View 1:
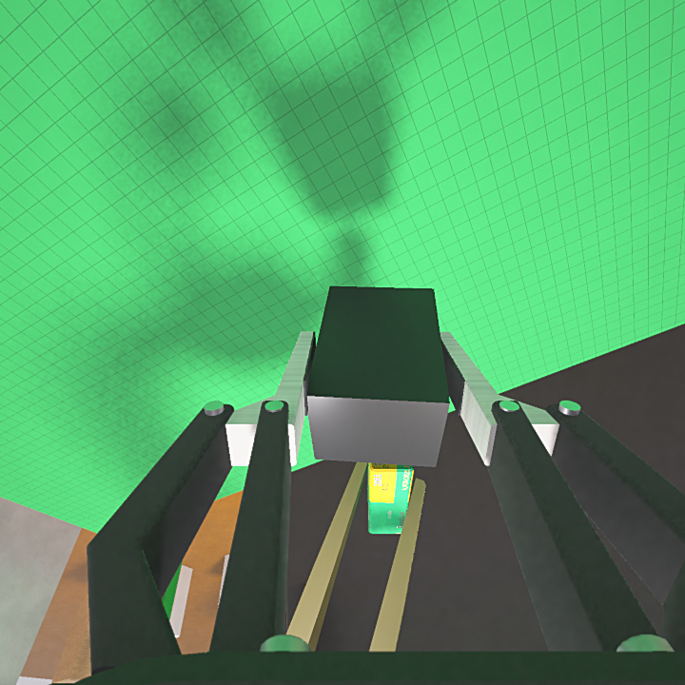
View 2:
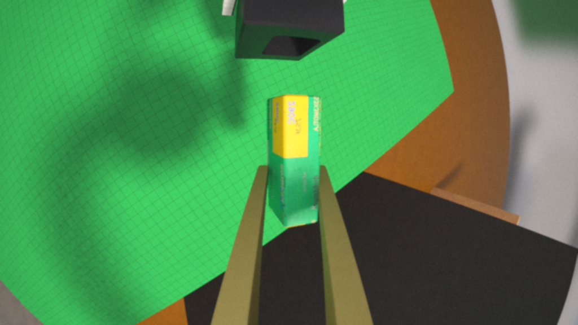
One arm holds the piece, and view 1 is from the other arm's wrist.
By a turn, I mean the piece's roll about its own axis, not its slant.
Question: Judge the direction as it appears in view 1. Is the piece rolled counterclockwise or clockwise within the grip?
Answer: counterclockwise
